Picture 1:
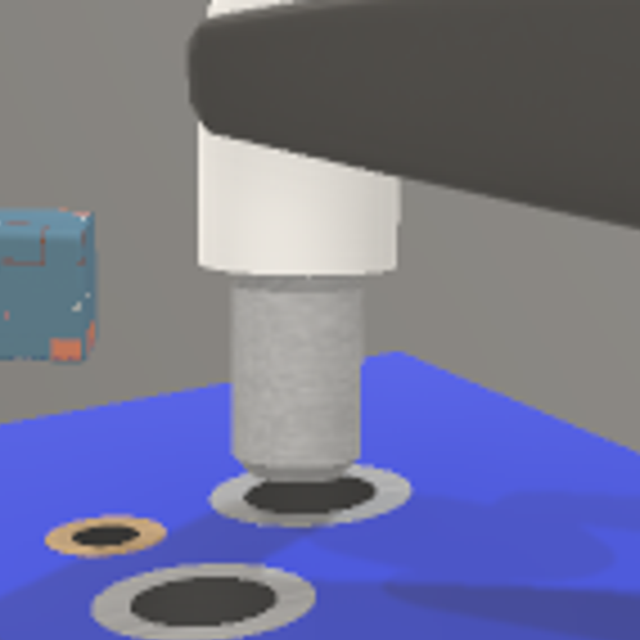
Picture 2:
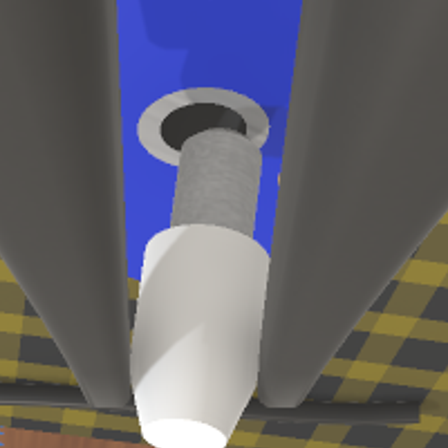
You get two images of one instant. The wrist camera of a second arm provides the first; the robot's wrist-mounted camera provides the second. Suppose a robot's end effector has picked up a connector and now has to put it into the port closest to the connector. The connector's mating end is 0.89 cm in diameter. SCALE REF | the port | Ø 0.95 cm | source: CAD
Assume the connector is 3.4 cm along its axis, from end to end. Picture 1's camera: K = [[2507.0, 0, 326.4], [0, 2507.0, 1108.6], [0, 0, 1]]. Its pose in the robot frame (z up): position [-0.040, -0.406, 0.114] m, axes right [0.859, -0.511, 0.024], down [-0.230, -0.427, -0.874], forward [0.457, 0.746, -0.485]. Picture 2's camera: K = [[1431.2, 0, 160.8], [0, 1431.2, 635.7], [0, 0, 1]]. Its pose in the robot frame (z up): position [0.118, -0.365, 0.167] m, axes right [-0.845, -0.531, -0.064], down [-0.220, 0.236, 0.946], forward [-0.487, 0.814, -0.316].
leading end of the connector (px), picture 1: [296, 474]
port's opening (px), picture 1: [310, 494]
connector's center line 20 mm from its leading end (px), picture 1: [298, 169]
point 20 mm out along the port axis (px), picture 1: [295, 200]
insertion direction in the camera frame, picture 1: [0.05, 0.86, 0.52]
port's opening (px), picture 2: [203, 129]
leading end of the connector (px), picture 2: [222, 145]
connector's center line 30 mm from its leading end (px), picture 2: [189, 397]
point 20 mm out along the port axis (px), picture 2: [204, 295]
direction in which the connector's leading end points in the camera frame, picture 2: [0.12, -0.95, 0.27]
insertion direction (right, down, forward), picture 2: [0.00, -0.96, 0.27]
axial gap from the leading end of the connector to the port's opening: 2 mm
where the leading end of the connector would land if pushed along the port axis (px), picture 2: [222, 129]
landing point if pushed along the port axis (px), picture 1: [297, 503]
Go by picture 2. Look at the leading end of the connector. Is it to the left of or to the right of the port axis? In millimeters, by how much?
right, 2 mm
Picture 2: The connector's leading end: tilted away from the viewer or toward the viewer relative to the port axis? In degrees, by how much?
0 degrees
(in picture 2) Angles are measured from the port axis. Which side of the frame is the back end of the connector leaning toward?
Left
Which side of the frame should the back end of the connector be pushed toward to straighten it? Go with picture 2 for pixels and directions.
Right
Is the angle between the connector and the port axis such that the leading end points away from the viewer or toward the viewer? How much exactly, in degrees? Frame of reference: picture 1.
toward, 6 degrees
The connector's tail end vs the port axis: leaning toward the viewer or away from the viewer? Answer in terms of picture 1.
away
